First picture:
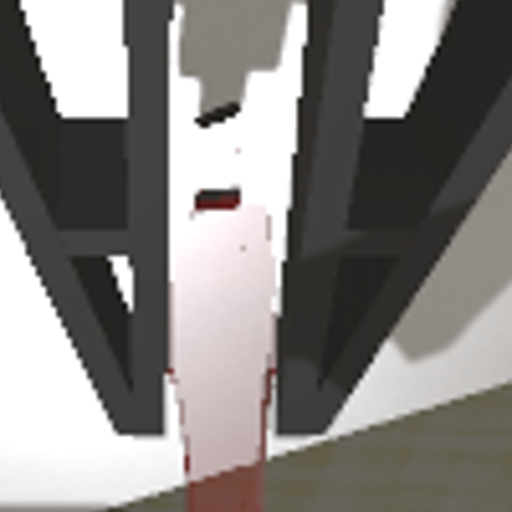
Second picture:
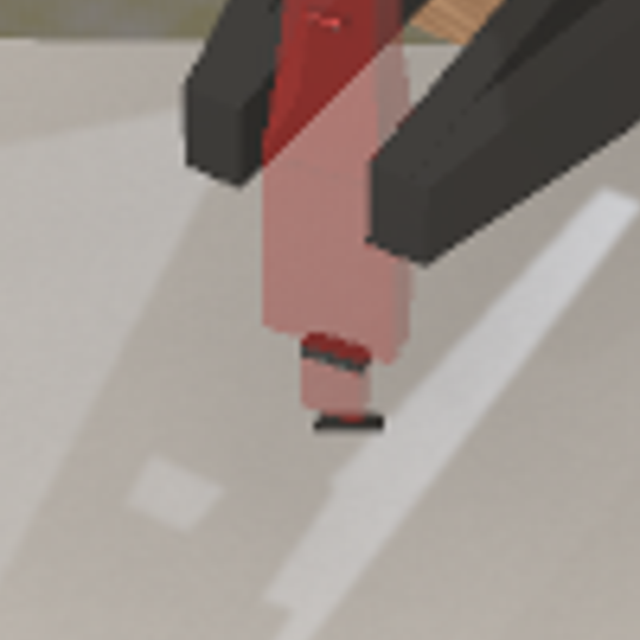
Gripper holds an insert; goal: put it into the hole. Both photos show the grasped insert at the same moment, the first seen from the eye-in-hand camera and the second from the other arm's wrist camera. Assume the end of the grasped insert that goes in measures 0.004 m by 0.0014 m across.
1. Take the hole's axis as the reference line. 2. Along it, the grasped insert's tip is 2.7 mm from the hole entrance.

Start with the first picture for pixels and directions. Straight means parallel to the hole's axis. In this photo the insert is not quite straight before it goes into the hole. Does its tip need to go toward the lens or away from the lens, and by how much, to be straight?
Away from the lens, 2°
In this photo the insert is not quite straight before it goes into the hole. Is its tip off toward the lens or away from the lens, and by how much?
Toward the lens, 2°
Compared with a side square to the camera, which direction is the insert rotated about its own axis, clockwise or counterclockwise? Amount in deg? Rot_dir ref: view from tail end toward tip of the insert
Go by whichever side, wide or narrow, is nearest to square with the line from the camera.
Can't tell exactly from this view: probably between 0° and 35° counterclockwise. A closer look or another angle would help.
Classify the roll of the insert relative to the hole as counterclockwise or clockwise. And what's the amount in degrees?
Can't tell exactly from this view: probably between 33° clockwise and 3° clockwise. A closer look or another angle would help.
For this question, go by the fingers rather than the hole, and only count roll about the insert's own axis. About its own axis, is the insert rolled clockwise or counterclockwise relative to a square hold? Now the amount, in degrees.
Can't tell exactly from this view: probably between 11° clockwise and 19° counterclockwise. A closer look or another angle would help.
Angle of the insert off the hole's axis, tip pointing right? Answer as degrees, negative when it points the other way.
0
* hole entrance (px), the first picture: [217, 116]
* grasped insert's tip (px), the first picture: [217, 154]
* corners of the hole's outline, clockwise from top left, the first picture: [190, 119], [235, 100], [244, 113], [200, 131]
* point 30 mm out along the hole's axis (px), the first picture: [224, 408]
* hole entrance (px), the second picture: [349, 422]
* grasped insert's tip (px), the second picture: [335, 407]
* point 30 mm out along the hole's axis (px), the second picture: [365, 45]
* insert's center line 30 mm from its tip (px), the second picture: [341, 36]
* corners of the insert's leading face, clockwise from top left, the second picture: [310, 391], [369, 409], [360, 424], [301, 406]
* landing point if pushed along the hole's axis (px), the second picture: [334, 438]
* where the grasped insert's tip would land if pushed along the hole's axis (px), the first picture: [216, 130]
